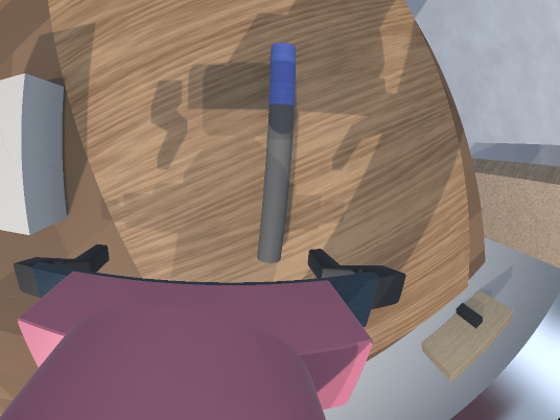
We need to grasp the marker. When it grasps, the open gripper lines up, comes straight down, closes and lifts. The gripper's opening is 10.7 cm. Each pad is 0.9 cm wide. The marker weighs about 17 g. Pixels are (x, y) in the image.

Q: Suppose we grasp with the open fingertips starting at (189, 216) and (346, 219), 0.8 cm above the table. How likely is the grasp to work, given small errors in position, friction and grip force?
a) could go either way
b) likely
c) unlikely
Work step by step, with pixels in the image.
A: Way in: clear.
The fingers overlap it by 0.8 cm from their tips.
Width at the pads: 1.5 cm
Once gripped, the pads press on it head-on.
Weight: about 17 g
Center of mass: (279, 152), 4.3 cm horizontally from the middle of where it's gripped
The pads can hold that.
Answer: b
